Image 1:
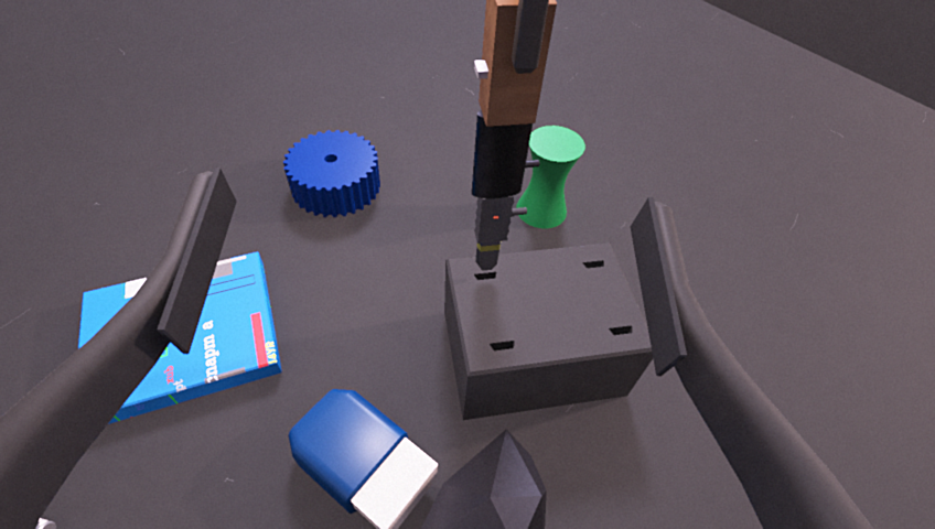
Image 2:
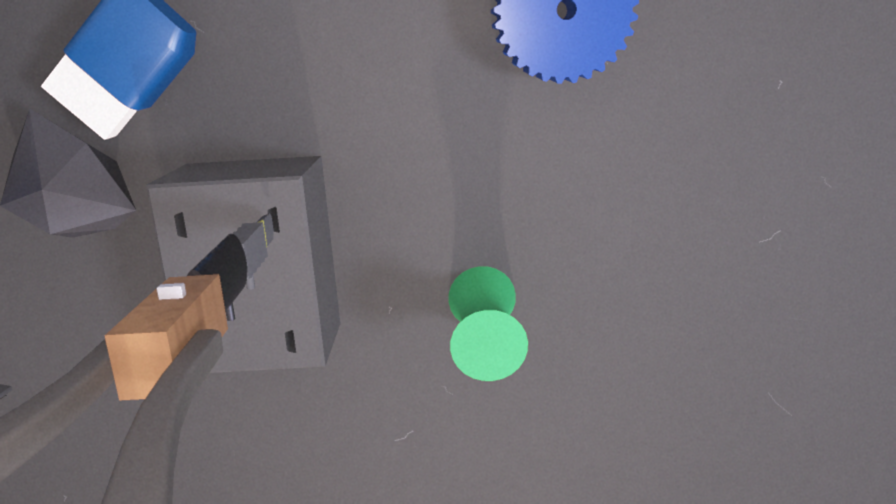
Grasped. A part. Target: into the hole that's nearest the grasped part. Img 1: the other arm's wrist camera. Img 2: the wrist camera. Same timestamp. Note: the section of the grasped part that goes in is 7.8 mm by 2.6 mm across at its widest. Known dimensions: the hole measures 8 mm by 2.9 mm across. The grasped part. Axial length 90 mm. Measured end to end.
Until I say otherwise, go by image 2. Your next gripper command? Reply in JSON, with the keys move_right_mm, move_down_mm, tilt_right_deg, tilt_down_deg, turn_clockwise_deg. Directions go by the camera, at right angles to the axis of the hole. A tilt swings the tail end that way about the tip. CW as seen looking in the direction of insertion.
{"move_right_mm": 0.0, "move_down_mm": 0.0, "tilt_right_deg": 0, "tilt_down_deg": 0, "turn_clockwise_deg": 0}
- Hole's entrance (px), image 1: (485, 276)
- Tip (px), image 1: (486, 268)
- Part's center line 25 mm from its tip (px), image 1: (493, 217)
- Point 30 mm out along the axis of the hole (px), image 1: (493, 215)
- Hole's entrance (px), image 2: (273, 220)
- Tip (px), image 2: (270, 223)
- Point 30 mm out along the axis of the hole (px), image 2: (246, 250)
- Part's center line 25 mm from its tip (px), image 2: (247, 249)
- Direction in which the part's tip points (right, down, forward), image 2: [-0.01, -0.30, 0.95]
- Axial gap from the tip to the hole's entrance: 4.1 mm
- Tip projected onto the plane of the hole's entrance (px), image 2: (273, 219)
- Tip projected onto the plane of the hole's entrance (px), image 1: (485, 276)
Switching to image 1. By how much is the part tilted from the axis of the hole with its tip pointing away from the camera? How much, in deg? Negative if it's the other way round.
-0.1
